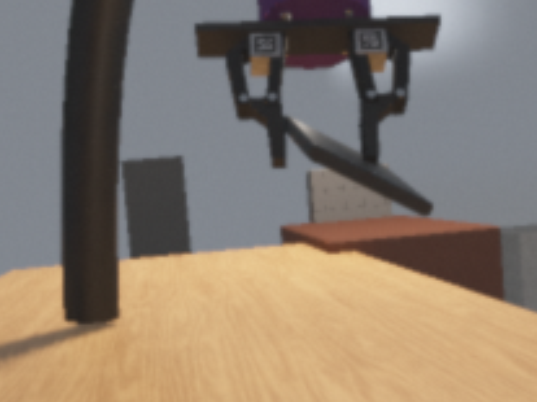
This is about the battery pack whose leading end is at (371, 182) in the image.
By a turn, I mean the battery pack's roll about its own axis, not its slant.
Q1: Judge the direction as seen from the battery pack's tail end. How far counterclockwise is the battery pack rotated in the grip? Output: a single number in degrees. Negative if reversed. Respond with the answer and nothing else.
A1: 29
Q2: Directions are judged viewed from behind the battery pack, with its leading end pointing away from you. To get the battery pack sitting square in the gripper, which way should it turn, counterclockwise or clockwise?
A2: Clockwise
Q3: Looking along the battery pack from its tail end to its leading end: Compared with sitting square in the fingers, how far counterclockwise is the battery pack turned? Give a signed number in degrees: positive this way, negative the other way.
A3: 29
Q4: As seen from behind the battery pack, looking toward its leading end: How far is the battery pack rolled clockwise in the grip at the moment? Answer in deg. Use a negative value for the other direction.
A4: -29
